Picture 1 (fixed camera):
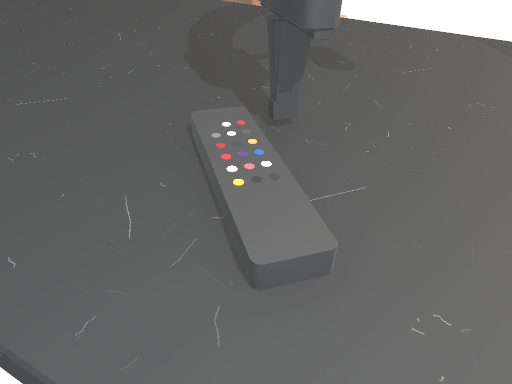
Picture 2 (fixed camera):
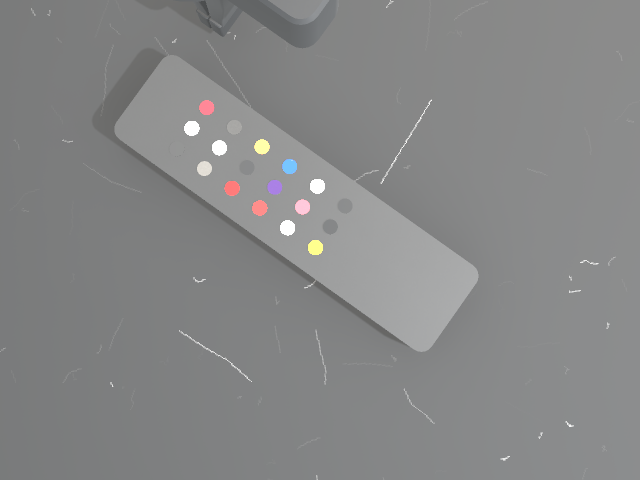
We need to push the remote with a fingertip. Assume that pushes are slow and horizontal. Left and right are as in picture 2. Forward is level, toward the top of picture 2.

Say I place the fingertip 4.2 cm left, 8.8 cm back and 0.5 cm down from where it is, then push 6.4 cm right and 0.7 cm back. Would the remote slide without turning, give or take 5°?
No.
